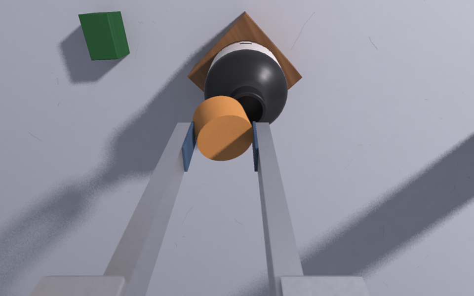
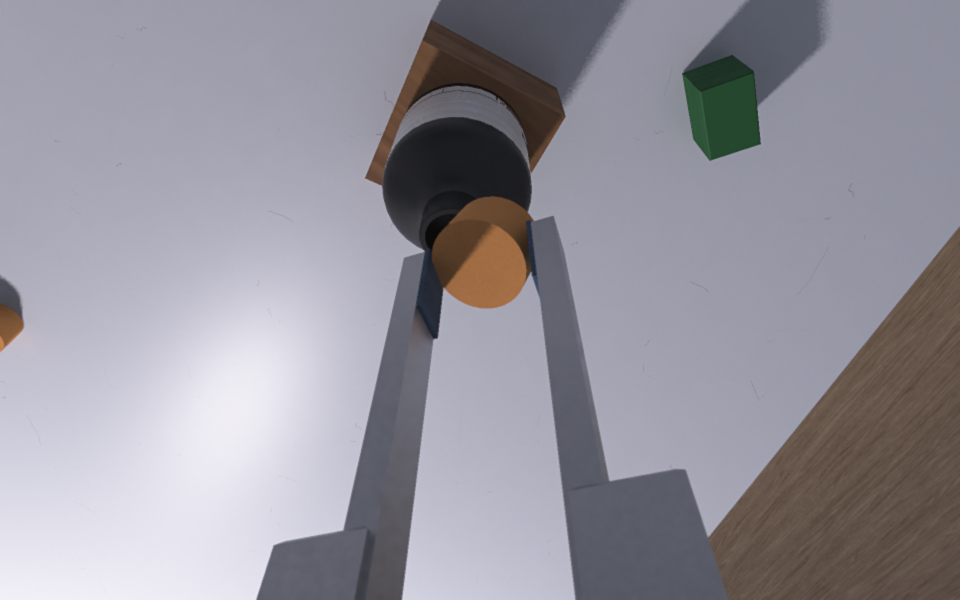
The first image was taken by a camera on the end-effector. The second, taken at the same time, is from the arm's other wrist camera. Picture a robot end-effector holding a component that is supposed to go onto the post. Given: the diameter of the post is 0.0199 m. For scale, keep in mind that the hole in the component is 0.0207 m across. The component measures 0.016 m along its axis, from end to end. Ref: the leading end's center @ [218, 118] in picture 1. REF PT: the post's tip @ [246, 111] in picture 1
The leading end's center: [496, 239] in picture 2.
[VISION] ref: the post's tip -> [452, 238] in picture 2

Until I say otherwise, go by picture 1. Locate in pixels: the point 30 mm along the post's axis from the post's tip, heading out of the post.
[248, 138]
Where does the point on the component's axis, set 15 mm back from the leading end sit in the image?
[225, 137]
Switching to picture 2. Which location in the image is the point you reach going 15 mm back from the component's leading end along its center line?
[479, 263]
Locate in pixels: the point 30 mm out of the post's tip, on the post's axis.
[446, 301]
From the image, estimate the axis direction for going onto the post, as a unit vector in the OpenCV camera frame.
[0.01, -0.60, 0.80]
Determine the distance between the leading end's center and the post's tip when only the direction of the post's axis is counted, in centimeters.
0.83 cm
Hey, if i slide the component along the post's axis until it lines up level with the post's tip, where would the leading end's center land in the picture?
[496, 224]
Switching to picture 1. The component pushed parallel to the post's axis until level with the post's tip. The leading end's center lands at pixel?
[219, 112]
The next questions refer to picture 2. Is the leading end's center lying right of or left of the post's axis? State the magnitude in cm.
right, 1.25 cm
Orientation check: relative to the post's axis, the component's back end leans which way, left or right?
left
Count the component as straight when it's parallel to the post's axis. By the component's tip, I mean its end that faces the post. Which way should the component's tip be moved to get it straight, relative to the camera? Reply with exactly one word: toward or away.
toward
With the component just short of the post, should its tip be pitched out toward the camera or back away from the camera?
Out toward the camera
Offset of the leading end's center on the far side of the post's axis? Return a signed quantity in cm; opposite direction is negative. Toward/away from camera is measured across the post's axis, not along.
-0.54
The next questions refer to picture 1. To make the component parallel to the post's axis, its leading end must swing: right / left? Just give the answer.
right
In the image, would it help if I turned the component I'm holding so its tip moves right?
Yes
